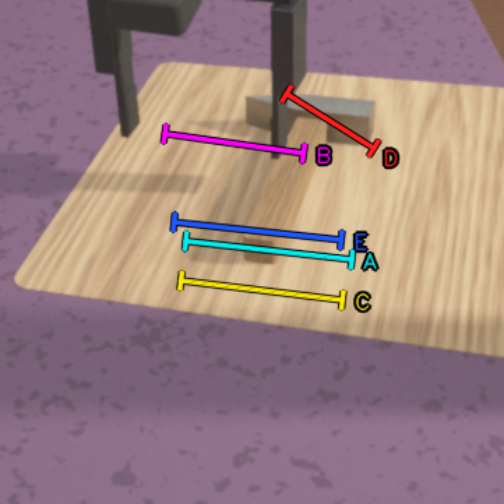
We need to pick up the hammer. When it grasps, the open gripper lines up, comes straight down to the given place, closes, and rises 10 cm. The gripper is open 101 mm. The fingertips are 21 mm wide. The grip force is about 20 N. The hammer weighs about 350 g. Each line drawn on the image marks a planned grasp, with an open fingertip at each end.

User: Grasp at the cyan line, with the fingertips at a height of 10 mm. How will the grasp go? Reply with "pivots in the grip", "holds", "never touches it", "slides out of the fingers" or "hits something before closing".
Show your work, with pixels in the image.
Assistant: Open fingertips: (185, 241) and (351, 259)
Way in: clear.
The fingers overlap it by 8 mm from their tips.
Width at the pads: 21 mm
Once gripped, the pads press on it head-on.
Weight: about 350 g
Center of mass: (317, 124), 149 mm horizontally from the middle of where it's gripped
That's more twist than the pads can resist.
Answer: pivots in the grip
